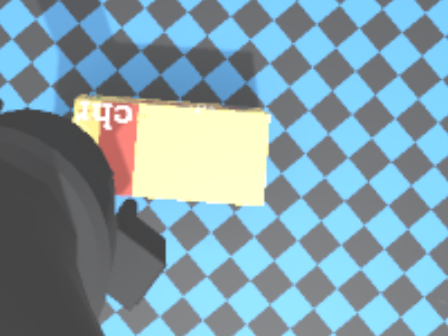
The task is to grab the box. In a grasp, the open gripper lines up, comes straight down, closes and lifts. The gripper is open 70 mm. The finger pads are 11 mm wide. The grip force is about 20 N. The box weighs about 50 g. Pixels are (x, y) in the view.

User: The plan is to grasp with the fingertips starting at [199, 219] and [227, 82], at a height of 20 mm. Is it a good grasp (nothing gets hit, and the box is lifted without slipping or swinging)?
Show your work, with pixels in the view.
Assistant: Way in: clear.
The fingers overlap it by 29 mm from their tips.
Width at the pads: 44 mm
Once gripped, the pads press on it about 5° from head-on.
Weight: about 50 g
Center of mass: [168, 147], 23 mm horizontally from the middle of where it's gripped
The pads can hold that.
Answer: Yes.
